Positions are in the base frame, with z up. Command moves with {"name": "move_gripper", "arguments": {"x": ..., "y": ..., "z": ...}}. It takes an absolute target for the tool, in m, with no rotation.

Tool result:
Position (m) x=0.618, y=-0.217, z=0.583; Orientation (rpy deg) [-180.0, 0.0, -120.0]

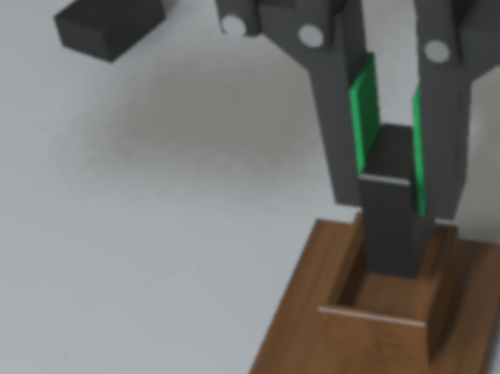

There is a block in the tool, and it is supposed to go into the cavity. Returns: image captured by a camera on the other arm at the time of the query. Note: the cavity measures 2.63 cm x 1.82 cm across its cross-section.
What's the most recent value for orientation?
[-180.0, 0.0, -120.0]
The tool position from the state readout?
x=0.618, y=-0.217, z=0.583
